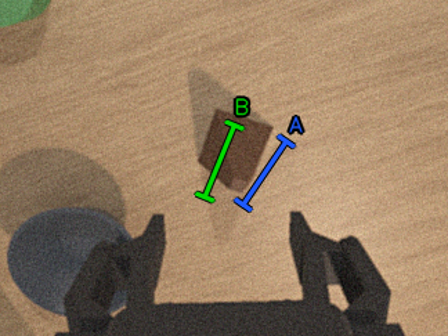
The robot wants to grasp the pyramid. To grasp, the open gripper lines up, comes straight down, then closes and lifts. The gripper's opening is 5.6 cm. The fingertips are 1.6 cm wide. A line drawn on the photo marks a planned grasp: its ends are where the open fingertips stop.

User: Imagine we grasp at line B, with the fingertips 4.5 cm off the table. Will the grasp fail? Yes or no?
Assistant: No
